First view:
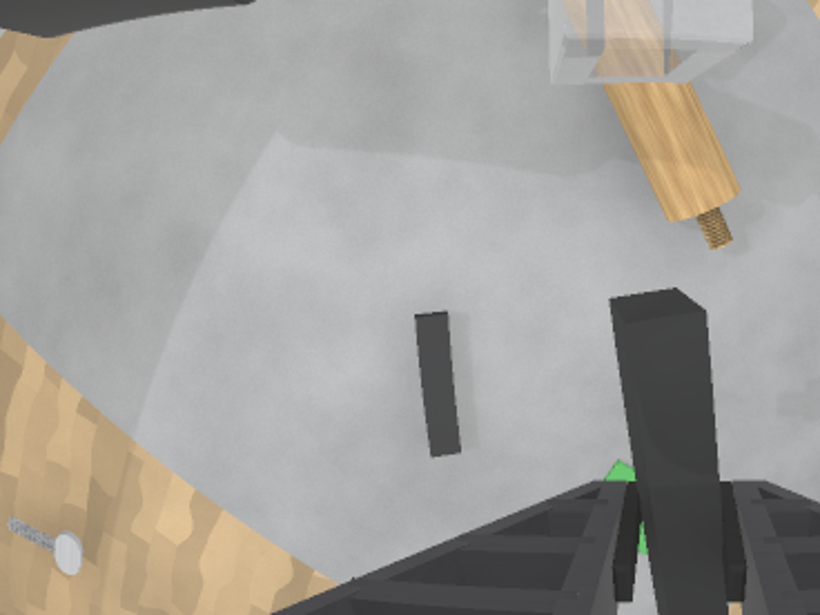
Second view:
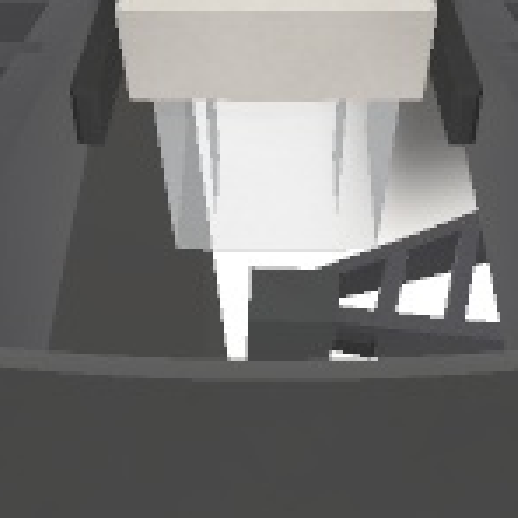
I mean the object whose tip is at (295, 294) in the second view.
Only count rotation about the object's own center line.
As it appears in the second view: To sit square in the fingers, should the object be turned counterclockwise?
no
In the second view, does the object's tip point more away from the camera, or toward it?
toward
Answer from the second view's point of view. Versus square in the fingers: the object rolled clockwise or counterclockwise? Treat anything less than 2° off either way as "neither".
counterclockwise
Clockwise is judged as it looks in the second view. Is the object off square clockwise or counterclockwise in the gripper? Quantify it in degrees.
counterclockwise, 15°
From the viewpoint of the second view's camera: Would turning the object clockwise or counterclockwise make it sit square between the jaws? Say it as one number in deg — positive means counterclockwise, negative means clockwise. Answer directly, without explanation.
-15
